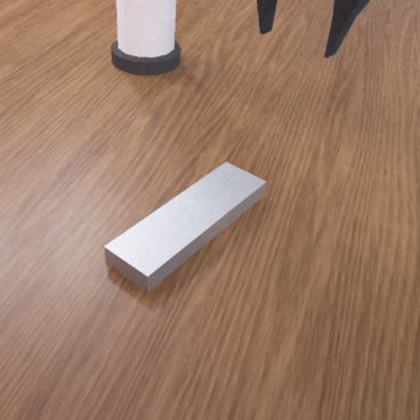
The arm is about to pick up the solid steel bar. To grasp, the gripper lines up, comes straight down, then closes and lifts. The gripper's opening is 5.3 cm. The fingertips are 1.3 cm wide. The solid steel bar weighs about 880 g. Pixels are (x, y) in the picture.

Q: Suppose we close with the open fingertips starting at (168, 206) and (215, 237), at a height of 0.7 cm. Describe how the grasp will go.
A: It's held firmly, and lifts cleanly.
